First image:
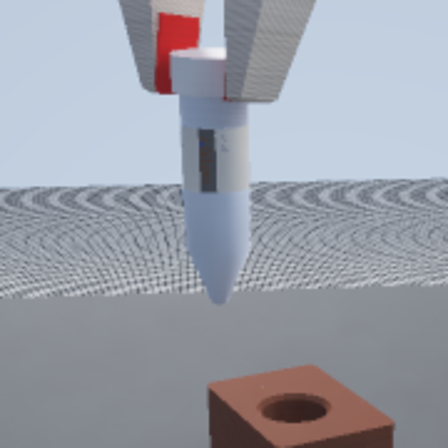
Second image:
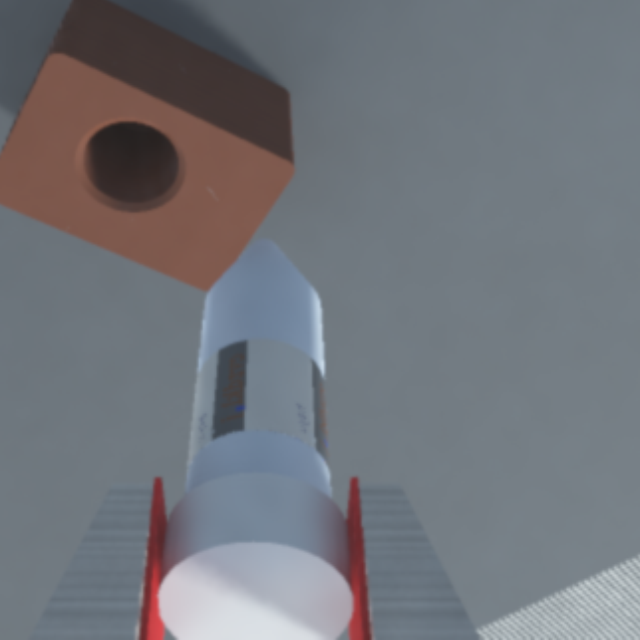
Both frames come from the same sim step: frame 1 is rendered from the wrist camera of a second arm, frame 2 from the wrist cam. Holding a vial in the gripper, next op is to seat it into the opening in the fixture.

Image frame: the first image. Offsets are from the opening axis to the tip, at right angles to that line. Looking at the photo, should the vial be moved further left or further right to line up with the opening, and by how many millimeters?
Further right, 21.8 mm

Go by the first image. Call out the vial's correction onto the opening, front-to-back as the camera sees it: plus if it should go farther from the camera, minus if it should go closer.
-16.9 mm

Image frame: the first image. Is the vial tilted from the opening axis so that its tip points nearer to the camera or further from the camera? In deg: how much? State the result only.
Further, 1 deg

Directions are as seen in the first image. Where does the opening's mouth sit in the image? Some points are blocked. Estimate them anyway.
(294, 407)

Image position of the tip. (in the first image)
(220, 301)

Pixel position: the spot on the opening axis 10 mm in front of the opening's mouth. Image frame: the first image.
(293, 377)

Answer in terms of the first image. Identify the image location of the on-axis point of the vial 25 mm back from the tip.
(217, 221)

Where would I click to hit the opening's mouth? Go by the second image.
(130, 166)

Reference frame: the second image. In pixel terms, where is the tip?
(264, 249)

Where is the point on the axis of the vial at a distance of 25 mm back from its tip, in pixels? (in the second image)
(261, 340)

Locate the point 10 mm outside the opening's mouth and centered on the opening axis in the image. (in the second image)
(124, 193)

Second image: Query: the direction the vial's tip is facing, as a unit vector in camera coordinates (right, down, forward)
[0.01, -0.52, 0.85]

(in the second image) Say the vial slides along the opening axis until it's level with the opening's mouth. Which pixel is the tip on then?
(263, 167)

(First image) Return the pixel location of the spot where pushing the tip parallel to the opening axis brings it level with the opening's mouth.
(223, 388)
